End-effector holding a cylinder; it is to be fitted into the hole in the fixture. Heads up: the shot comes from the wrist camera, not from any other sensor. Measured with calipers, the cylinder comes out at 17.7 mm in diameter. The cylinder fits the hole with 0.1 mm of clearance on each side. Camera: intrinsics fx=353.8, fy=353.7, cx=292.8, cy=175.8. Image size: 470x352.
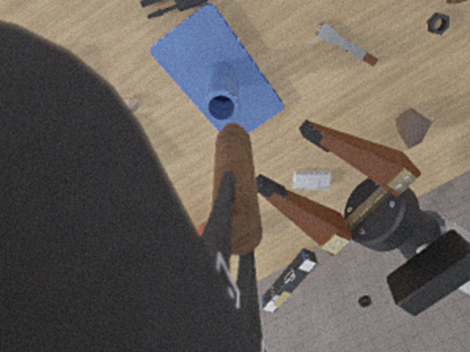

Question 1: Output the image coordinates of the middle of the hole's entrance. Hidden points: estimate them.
[221, 107]
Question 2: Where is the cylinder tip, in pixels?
[233, 132]
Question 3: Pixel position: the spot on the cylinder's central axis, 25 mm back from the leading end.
[233, 154]
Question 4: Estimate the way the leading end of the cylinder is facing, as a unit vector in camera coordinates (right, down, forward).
[-0.16, -0.52, 0.84]
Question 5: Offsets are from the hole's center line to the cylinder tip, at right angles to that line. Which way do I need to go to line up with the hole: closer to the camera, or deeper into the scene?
Deeper into the scene.
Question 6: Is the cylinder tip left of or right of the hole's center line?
right
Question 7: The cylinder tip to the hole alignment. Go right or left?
left
